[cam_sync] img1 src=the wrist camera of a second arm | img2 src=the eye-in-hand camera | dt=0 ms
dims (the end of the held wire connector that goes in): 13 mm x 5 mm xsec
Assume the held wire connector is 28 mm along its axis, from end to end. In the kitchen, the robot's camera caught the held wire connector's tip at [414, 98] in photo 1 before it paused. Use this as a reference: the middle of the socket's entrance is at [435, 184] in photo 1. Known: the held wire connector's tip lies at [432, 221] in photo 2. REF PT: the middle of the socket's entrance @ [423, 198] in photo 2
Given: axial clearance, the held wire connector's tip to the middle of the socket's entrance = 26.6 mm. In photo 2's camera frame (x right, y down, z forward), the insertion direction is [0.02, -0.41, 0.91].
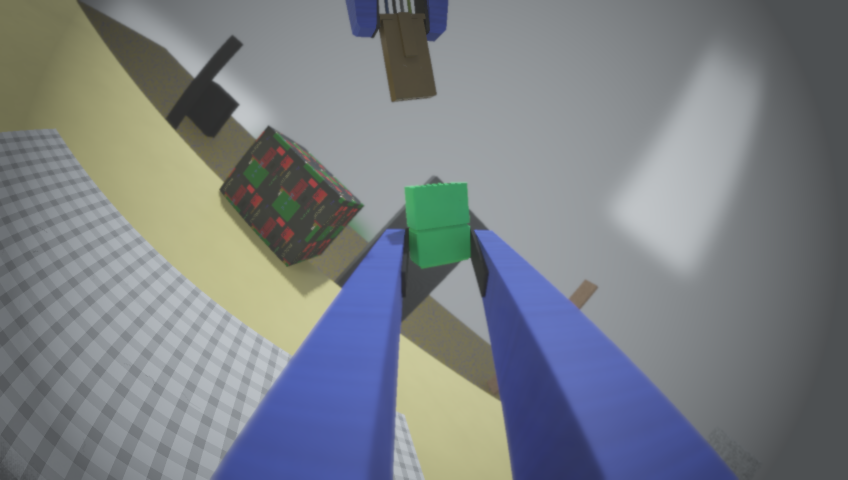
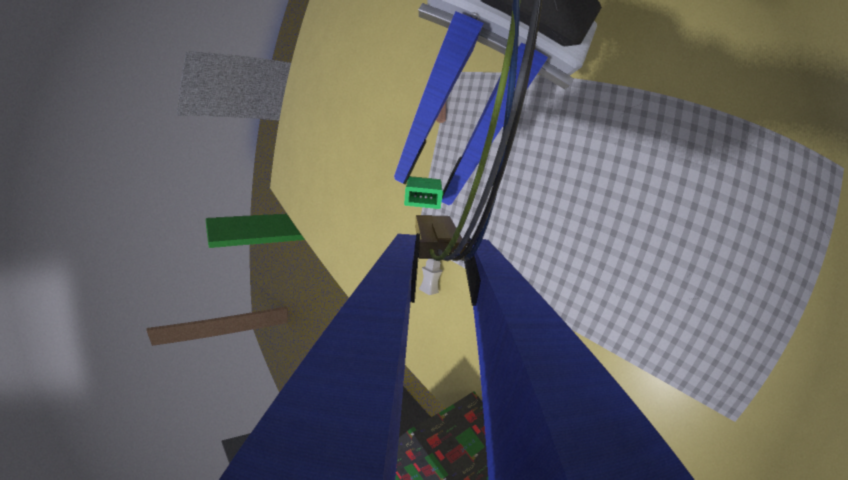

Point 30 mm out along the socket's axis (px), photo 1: [427, 87]
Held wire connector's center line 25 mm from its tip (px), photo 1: [401, 24]
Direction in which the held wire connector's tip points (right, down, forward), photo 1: [0.16, 0.94, 0.30]
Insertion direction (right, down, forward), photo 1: [0.08, 0.97, 0.22]
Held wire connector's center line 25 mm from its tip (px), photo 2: [442, 247]
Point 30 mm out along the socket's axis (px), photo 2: [421, 220]
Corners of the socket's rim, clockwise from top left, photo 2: [409, 191], [438, 193], [436, 205], [408, 202]
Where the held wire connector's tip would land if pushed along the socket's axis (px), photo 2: [432, 200]
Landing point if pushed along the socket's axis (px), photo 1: [421, 185]
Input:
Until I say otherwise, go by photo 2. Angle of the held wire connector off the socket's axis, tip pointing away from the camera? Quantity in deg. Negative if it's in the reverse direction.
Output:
3
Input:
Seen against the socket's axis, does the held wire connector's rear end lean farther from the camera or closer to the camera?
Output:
Closer
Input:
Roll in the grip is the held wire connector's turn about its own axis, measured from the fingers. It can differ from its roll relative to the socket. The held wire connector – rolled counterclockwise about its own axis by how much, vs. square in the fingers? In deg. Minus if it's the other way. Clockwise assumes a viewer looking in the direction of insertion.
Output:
0
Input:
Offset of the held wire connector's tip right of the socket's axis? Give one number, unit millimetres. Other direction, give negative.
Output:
4.2
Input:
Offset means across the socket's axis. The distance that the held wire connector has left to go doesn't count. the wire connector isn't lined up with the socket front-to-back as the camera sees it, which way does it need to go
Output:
forward, toward the camera
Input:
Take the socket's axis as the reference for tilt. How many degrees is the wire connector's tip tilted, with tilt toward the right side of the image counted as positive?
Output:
-7°
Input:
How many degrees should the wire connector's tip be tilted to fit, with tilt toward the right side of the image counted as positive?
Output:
7°
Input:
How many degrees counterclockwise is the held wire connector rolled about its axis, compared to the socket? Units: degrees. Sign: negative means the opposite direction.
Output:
2
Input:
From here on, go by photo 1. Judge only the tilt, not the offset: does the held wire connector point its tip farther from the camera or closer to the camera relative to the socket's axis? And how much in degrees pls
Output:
Farther, 5°
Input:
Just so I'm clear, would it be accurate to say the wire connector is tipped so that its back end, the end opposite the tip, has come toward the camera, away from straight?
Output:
Yes
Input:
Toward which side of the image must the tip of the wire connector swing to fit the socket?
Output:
Left
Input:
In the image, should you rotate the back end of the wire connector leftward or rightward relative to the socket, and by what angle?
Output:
Rightward, 5°
